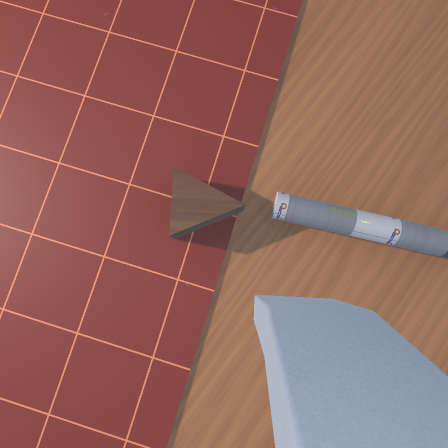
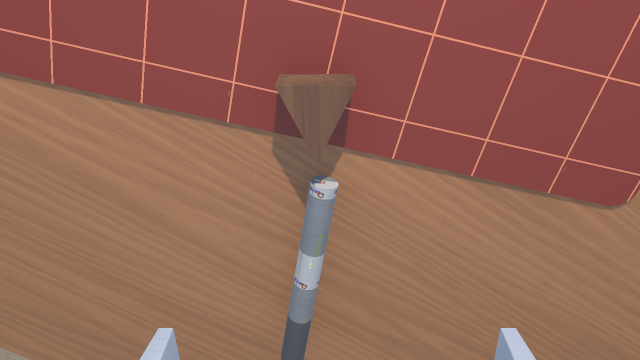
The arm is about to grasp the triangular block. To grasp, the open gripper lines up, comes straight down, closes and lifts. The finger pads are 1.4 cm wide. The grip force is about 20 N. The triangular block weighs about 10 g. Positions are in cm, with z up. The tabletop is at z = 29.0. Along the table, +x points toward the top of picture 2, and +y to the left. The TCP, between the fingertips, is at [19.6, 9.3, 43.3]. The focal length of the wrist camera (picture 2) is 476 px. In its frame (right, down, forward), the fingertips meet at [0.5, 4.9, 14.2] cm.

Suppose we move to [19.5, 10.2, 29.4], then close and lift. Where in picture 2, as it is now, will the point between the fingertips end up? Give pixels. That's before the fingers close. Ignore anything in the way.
[319, 155]

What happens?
It's held firmly, and lifts cleanly.

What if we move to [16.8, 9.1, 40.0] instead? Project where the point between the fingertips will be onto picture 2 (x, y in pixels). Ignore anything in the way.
[341, 331]

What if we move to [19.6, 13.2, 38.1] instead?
[237, 243]

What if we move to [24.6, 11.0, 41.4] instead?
[280, 163]

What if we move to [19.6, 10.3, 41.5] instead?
[306, 301]

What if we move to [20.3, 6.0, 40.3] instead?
[433, 264]

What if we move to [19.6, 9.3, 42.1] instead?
[335, 316]
